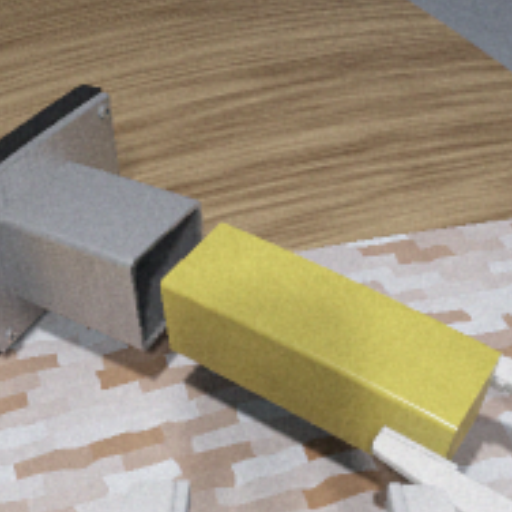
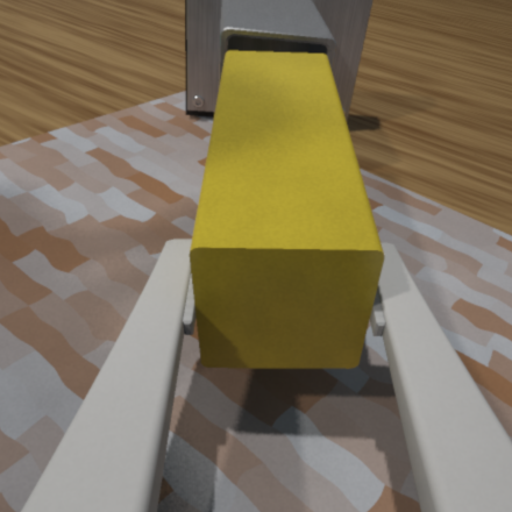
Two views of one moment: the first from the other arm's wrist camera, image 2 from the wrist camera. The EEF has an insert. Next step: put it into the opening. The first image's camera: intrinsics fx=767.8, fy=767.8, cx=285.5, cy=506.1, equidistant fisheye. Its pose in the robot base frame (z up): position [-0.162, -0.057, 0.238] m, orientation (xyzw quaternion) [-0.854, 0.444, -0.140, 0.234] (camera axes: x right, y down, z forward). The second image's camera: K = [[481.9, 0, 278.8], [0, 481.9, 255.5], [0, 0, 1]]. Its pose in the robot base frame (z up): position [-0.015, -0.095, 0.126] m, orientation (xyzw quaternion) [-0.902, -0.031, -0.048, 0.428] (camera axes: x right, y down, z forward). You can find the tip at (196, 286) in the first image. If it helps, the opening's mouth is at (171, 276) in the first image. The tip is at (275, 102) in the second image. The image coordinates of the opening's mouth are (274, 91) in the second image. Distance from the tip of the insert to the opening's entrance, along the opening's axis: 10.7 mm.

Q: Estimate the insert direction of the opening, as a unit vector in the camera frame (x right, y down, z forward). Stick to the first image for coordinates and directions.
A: [-0.87, -0.43, 0.23]

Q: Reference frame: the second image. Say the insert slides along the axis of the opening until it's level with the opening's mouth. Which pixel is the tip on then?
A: (273, 91)

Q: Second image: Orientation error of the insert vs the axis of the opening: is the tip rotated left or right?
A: right

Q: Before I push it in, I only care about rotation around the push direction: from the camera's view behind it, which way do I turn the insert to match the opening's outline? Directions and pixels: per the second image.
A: Clockwise

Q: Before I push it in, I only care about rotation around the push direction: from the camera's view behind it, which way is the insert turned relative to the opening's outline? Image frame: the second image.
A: Counterclockwise

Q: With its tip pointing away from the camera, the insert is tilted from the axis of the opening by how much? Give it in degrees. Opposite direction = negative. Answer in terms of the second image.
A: -0.7

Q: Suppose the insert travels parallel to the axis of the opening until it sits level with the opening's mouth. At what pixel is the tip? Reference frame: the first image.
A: (171, 276)

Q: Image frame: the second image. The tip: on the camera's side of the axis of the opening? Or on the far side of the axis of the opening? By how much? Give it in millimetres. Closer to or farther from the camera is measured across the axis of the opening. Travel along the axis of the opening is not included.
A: 0 mm

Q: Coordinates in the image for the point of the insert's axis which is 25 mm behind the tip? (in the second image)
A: (276, 134)

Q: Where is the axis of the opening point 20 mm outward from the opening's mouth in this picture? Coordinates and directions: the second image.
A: (278, 112)

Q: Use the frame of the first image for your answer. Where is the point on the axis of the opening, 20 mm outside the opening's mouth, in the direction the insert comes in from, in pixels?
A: (219, 294)
